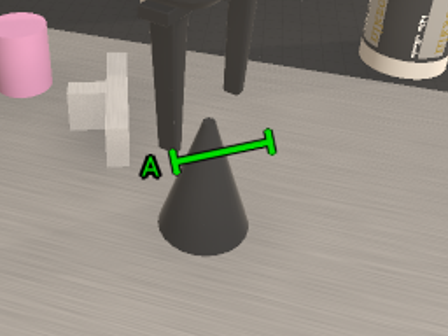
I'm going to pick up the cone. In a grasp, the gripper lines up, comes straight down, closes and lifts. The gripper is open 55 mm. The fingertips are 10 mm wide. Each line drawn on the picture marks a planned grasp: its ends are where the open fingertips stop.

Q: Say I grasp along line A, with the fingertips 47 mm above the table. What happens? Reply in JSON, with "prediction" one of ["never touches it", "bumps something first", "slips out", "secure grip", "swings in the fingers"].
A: {"prediction": "secure grip"}
